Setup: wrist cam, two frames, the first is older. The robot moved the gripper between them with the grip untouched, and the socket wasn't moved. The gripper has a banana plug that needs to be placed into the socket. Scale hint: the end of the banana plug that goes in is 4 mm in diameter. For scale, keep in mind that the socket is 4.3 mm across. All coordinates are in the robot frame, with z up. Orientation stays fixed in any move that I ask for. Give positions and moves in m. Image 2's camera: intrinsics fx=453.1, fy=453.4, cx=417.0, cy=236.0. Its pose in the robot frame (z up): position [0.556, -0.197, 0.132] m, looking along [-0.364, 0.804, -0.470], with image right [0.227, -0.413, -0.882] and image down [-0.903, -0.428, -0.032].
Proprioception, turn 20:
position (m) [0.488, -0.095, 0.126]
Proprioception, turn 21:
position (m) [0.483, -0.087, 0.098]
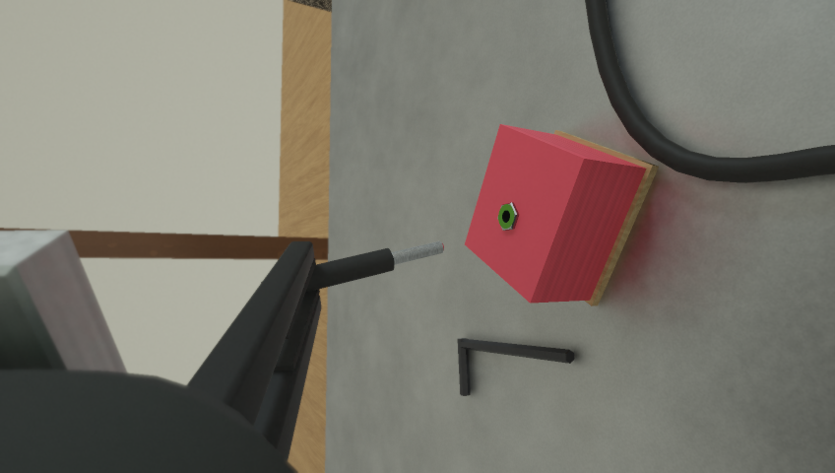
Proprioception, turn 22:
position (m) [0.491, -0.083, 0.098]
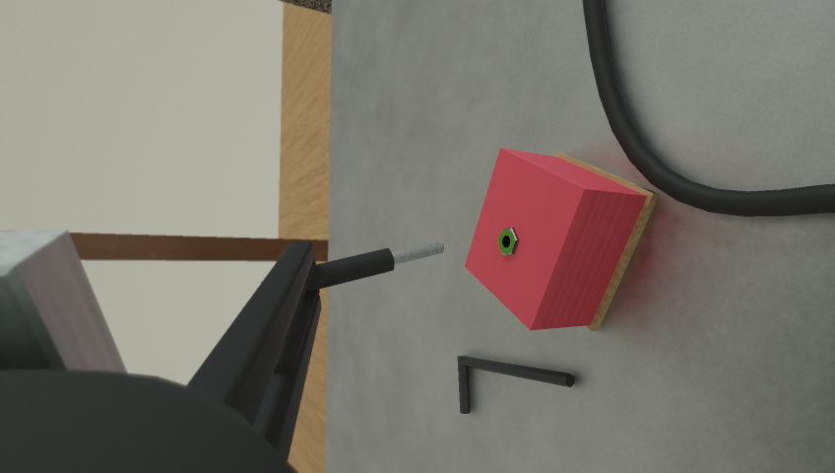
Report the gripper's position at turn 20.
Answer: [0.488, -0.095, 0.126]

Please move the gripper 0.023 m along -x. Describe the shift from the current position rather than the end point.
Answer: [-0.023, 0.000, 0.000]

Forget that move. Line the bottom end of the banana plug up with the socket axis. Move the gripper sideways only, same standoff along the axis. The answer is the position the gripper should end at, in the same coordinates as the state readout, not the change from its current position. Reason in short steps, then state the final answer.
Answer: Now at [0.491, -0.083, 0.098]
Move by [0.003, 0.000, 0.000]
x: 0.491 + 0.003 = 0.494
y: -0.083 + 0.000 = -0.083
z: 0.098 + 0.000 = 0.098
Final answer: [0.494, -0.083, 0.098]
